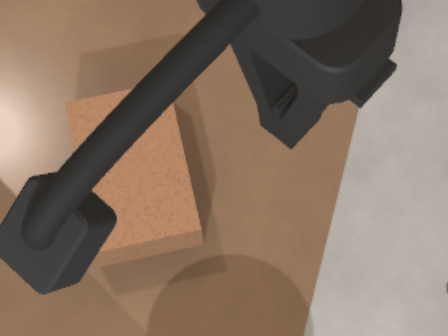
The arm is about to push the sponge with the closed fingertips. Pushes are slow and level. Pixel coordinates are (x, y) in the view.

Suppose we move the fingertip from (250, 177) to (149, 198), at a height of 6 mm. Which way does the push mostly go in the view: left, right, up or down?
left

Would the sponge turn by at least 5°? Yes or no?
Yes
